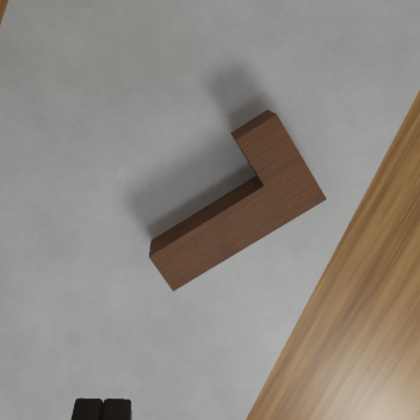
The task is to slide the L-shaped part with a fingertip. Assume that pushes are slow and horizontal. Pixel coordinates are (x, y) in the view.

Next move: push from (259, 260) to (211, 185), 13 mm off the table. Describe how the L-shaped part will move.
It slides, and turns clockwise by about 40° (seen from above).
